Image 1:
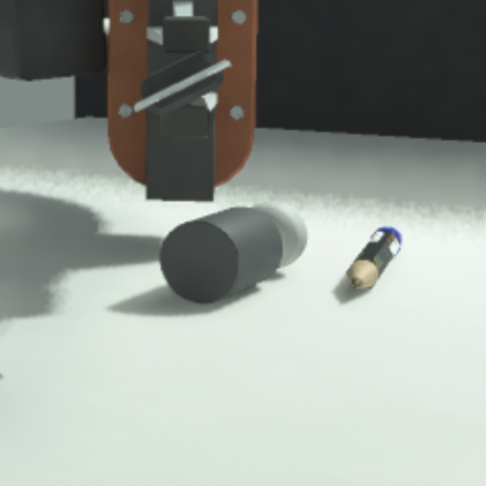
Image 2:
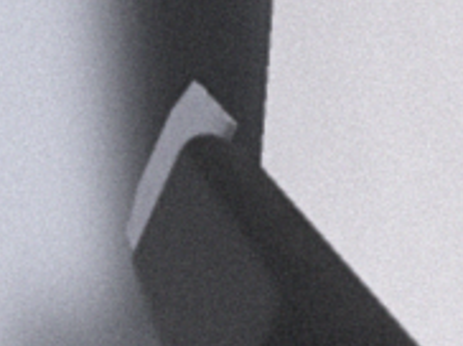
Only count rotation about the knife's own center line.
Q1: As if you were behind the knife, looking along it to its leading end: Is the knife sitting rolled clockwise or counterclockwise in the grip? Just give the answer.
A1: Clockwise
